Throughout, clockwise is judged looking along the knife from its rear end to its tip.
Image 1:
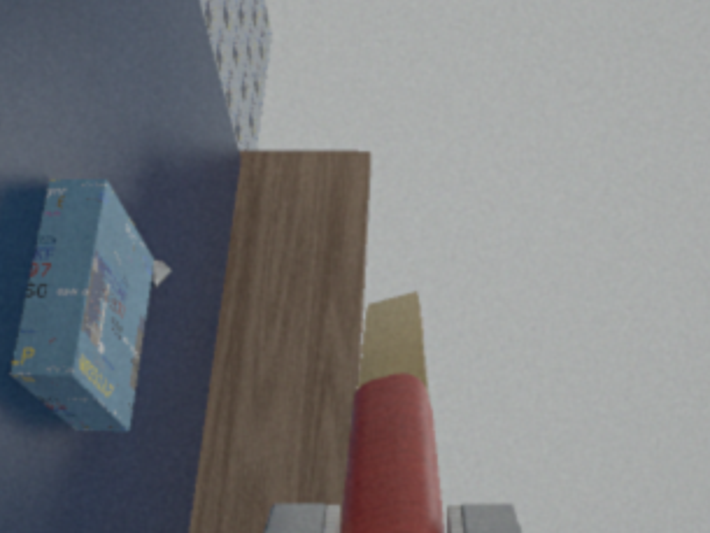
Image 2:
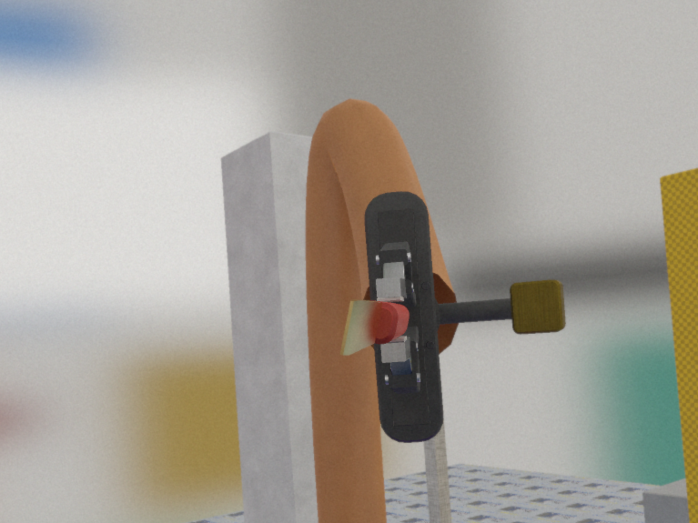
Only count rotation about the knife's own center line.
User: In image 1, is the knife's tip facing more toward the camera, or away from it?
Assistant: away
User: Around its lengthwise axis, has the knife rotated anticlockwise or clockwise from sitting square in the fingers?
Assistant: anticlockwise
